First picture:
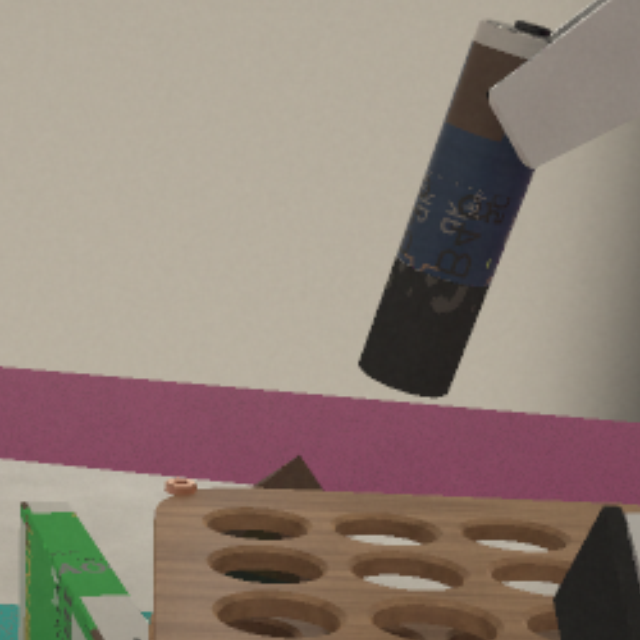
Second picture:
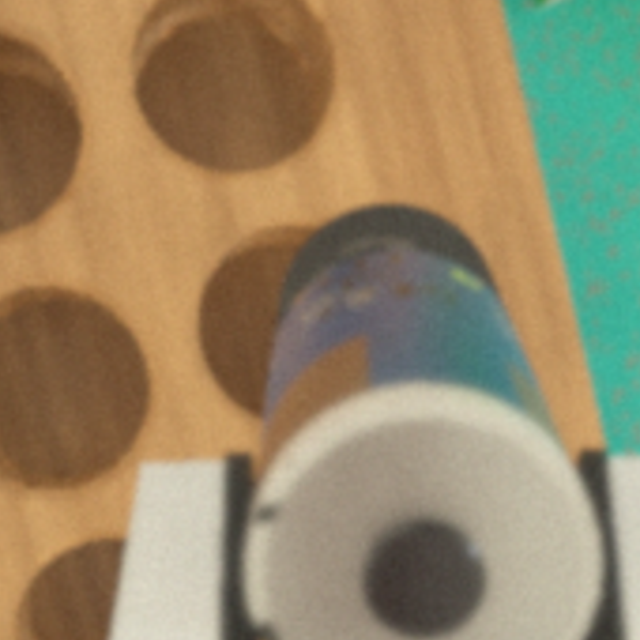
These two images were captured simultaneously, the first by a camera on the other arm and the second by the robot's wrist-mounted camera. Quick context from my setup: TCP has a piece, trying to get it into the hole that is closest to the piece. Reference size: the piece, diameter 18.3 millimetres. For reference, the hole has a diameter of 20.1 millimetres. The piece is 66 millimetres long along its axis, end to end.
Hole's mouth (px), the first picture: (385, 528)
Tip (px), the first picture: (402, 378)
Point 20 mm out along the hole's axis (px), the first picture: (396, 430)
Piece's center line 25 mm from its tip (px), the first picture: (448, 255)
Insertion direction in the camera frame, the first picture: [-0.04, 0.94, 0.34]
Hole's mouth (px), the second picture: (299, 324)
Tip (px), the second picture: (388, 311)
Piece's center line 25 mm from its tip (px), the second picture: (398, 384)
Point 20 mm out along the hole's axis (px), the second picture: (317, 317)
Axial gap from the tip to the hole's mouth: 29 mm
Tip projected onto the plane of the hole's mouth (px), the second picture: (352, 322)
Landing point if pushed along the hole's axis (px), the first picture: (387, 521)
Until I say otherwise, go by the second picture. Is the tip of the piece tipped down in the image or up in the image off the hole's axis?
Up
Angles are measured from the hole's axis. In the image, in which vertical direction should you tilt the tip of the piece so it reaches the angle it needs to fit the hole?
Down
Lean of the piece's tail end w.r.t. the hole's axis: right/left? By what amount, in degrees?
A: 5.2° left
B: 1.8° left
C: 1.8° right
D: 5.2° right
A
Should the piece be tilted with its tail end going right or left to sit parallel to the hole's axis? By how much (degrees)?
5.2° right
